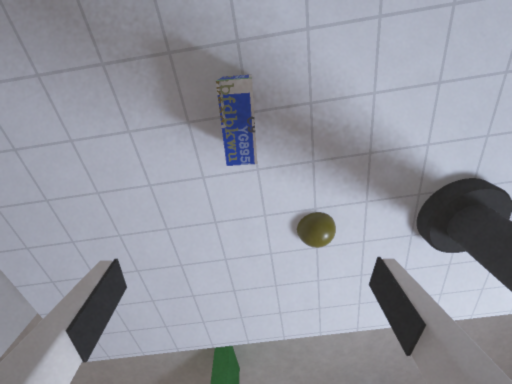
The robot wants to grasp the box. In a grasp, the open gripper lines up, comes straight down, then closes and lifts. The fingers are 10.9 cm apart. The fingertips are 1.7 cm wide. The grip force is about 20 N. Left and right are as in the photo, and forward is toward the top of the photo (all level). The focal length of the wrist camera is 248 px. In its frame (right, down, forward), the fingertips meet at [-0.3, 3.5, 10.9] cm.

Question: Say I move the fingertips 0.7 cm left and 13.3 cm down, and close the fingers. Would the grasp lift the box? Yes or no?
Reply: No

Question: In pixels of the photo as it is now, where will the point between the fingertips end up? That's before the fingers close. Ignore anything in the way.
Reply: [241, 162]
